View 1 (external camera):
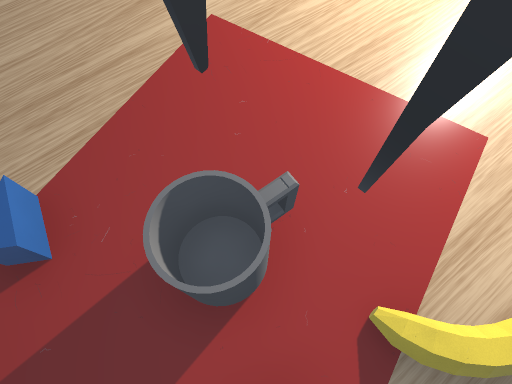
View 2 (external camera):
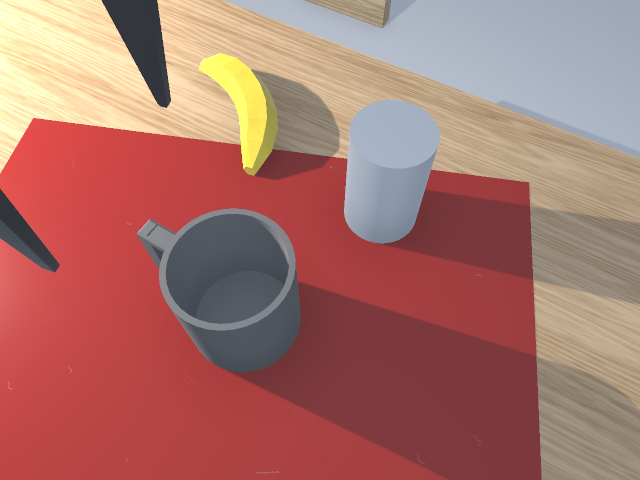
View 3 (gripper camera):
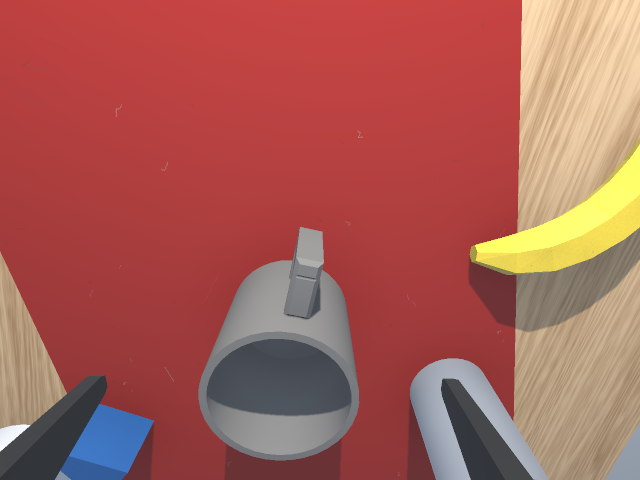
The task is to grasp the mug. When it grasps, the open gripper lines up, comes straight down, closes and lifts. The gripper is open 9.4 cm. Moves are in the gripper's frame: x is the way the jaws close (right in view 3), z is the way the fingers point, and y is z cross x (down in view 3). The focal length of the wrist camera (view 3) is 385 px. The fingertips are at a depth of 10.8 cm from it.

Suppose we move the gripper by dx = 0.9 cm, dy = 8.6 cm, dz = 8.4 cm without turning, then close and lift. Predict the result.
It slips out as the fingers close.

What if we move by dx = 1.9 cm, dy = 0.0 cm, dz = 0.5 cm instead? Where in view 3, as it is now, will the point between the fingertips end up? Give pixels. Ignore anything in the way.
[343, 371]

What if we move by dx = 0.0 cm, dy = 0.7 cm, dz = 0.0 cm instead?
[275, 401]

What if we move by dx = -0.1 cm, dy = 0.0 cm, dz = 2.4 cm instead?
[278, 334]

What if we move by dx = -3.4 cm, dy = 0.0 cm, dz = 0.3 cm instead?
[156, 375]
